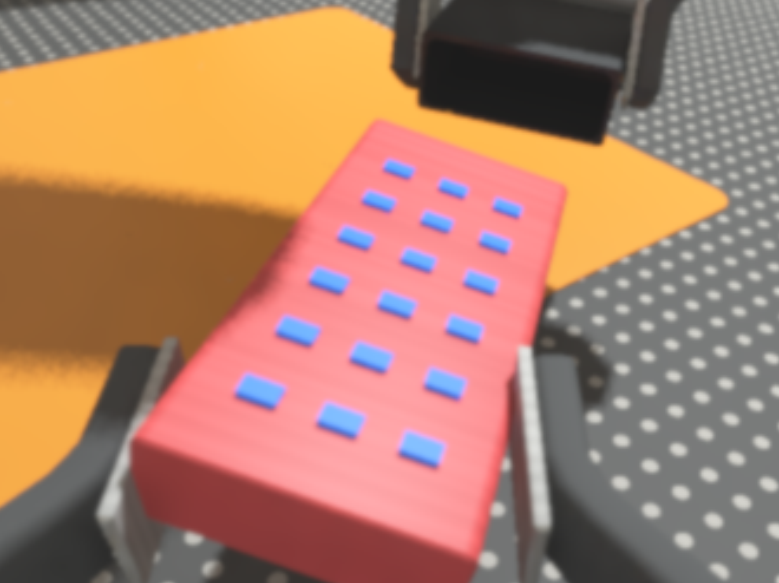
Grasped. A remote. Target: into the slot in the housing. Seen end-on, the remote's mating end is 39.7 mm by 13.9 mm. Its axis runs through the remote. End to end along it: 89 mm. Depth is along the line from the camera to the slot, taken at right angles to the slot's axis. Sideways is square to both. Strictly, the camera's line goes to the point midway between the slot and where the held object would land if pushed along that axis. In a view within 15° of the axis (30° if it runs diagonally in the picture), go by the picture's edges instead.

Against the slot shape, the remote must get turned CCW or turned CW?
CCW
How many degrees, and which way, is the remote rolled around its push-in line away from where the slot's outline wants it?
8.7° clockwise.
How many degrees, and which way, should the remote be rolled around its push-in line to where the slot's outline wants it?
8.7° counterclockwise.
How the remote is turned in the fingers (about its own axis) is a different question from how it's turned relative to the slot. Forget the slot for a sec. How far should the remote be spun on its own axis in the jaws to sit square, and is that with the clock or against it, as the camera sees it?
12.9 degrees against the clock
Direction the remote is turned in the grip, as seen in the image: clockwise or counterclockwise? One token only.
clockwise
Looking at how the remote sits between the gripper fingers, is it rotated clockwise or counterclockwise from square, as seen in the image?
Clockwise
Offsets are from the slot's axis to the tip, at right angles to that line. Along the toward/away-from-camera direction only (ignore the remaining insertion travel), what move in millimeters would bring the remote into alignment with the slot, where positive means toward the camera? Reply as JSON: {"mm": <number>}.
{"mm": 7.7}
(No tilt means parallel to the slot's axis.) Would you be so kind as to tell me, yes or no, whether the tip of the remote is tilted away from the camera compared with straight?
Yes
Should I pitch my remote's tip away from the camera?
No.
